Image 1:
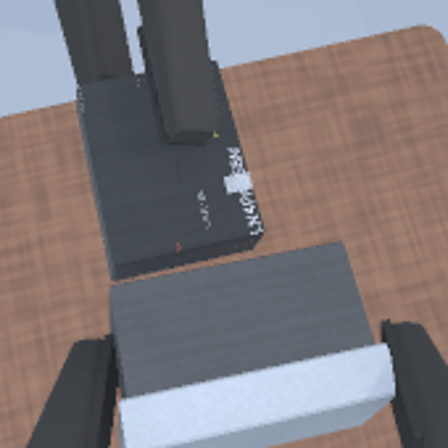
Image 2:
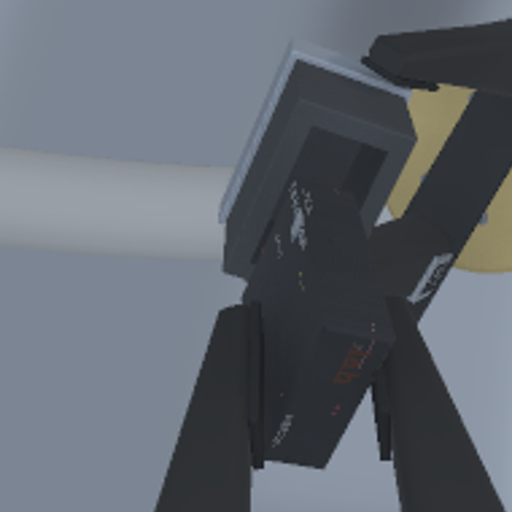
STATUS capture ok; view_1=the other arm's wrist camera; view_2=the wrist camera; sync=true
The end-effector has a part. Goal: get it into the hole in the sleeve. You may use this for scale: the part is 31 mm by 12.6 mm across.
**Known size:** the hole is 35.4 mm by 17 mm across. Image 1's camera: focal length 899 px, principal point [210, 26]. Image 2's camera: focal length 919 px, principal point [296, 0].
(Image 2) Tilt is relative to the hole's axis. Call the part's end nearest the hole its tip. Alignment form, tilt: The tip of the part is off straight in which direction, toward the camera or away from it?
The tip is off straight by 5° toward the camera.

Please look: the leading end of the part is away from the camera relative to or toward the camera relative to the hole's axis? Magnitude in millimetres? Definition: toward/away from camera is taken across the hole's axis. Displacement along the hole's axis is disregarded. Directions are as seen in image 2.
Away, 3 mm

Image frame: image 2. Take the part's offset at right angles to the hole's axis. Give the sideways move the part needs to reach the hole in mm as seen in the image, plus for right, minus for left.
+5 mm

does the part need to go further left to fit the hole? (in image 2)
no

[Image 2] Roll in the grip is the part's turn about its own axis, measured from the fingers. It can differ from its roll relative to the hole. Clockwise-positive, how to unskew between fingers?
-25°

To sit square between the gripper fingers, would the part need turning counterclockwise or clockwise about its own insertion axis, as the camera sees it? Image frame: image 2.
Counterclockwise
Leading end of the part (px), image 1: [187, 259]
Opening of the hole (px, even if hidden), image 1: [221, 284]
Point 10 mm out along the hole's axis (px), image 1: [210, 236]
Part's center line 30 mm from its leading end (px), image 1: [155, 123]
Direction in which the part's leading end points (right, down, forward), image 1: [0.25, 0.87, -0.42]
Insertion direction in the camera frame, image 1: [0.22, 0.82, -0.53]
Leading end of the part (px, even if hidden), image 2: [296, 243]
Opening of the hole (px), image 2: [317, 208]
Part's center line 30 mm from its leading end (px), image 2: [316, 357]
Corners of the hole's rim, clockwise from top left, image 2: [311, 125], [388, 151], [323, 286], [249, 263]
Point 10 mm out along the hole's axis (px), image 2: [320, 236]
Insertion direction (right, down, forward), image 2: [-0.03, -0.35, 0.94]
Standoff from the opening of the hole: 7 mm
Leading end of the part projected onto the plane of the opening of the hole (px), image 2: [295, 223]
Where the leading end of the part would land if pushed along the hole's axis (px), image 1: [195, 294]

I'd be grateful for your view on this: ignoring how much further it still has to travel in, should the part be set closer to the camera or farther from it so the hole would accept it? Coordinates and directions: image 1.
closer

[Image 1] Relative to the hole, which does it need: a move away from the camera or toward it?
toward
